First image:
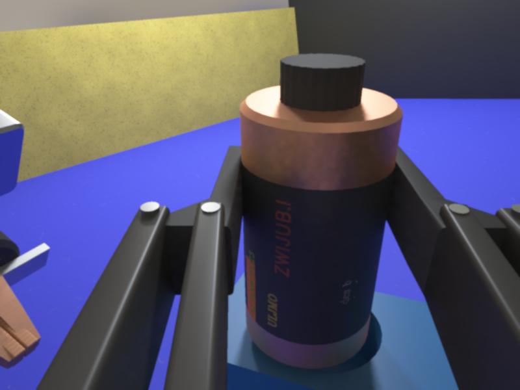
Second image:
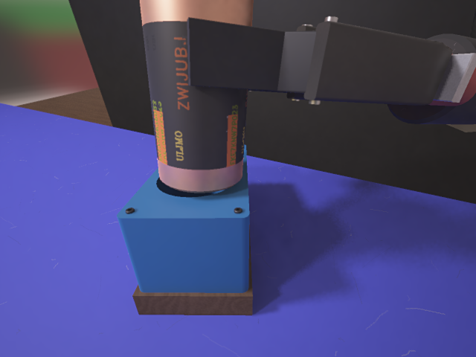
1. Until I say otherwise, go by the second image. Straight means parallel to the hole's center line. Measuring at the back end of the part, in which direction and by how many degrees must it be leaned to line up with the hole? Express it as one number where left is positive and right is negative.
+4°

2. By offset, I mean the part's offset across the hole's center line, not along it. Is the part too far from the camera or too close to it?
Too close to the camera, by 5.8 mm.

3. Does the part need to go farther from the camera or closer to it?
Farther from the camera, by 5.8 mm.

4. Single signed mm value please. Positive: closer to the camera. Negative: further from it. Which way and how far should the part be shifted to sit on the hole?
-5.8

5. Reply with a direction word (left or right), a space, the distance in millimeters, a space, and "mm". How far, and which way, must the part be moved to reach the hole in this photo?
left 2.8 mm
